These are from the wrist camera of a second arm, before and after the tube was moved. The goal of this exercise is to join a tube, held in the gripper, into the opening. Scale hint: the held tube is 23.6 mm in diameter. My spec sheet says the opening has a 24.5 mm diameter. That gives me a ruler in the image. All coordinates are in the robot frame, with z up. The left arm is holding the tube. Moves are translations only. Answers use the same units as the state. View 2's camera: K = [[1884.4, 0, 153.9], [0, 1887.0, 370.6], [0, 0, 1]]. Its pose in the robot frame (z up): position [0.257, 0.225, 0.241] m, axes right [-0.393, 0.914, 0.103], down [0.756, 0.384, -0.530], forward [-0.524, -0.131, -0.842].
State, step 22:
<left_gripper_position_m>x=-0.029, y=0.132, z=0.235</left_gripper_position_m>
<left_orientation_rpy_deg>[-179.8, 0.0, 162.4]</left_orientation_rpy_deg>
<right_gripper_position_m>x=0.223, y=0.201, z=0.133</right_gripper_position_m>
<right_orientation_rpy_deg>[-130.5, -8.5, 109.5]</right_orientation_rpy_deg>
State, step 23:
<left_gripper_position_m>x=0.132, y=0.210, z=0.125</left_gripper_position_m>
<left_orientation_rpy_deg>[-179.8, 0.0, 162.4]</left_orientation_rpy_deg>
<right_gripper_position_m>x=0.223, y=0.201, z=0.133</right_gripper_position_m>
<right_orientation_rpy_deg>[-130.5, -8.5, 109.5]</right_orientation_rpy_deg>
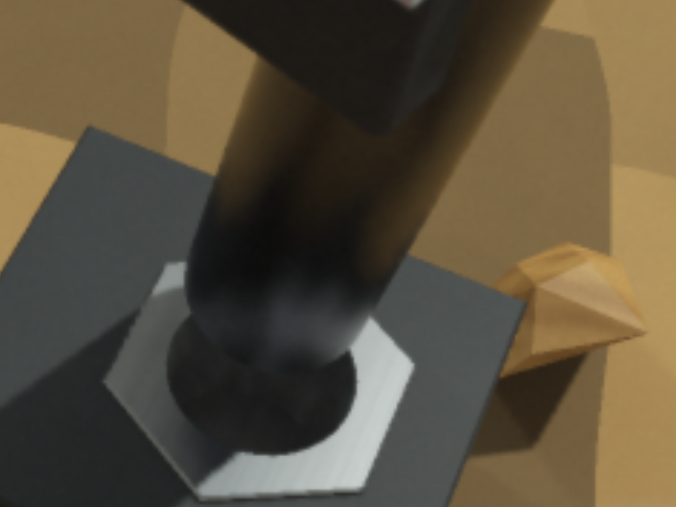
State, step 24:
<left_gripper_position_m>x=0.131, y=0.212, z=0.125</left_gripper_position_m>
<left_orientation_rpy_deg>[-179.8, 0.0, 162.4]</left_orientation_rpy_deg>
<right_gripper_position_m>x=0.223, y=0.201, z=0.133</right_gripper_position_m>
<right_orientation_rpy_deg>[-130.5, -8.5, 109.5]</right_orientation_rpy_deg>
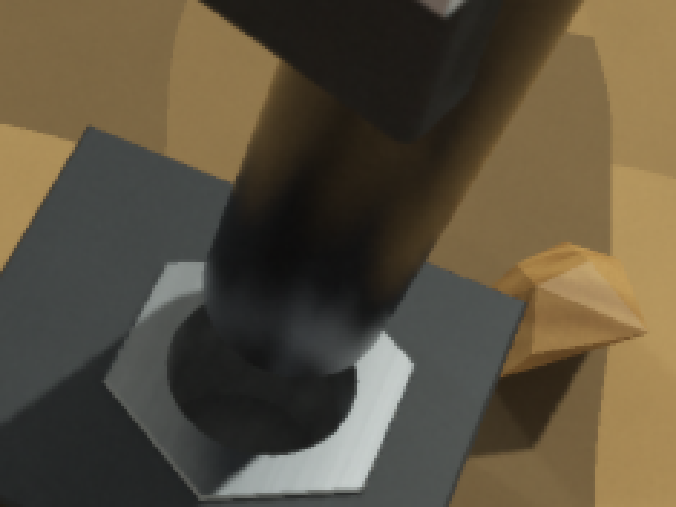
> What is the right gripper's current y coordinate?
0.201
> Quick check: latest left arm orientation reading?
[-179.8, 0.0, 162.4]
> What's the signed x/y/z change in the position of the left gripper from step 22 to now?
x=0.160, y=0.080, z=-0.110
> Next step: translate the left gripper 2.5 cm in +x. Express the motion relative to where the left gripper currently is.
x=0.025, y=0.000, z=0.000
